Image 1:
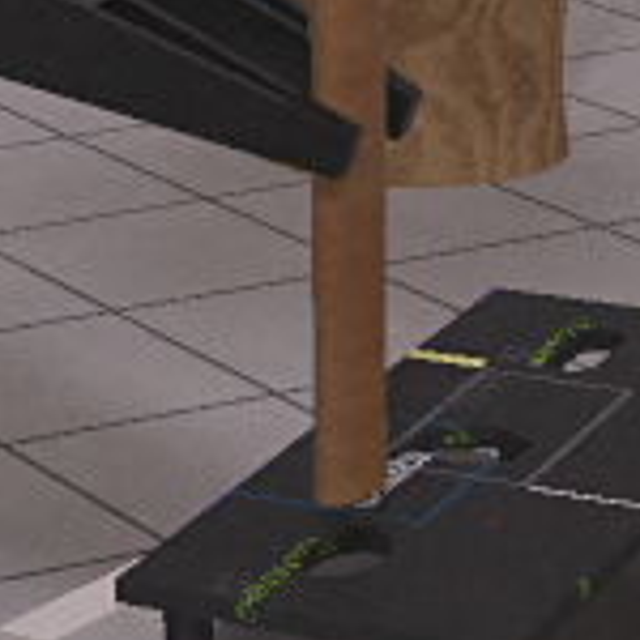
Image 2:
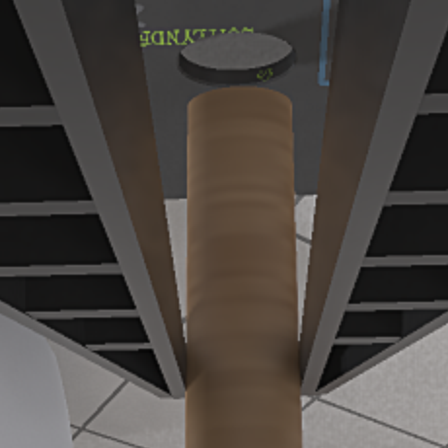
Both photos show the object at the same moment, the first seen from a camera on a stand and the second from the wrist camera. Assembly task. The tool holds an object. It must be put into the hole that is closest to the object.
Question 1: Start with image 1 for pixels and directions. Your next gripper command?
It's lined up and straight, so push it straight in.

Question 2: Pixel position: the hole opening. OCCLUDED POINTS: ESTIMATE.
(345, 550)

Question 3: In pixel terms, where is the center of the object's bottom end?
(350, 485)

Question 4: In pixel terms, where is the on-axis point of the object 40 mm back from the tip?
(348, 101)

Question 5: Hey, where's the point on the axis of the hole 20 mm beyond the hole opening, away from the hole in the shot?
(344, 361)

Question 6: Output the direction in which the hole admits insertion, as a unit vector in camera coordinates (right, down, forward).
[0.04, 0.98, 0.18]

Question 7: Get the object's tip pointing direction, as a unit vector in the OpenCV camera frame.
[0.05, 0.98, 0.18]

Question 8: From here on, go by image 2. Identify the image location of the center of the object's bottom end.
(239, 106)

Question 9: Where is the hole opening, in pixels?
(236, 60)

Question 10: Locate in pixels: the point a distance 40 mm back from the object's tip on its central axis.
(243, 381)

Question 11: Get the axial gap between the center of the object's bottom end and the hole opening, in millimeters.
7 mm

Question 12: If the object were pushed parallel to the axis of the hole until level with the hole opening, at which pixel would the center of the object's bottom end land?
(238, 64)

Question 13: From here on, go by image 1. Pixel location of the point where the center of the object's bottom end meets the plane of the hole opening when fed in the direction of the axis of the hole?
(351, 550)
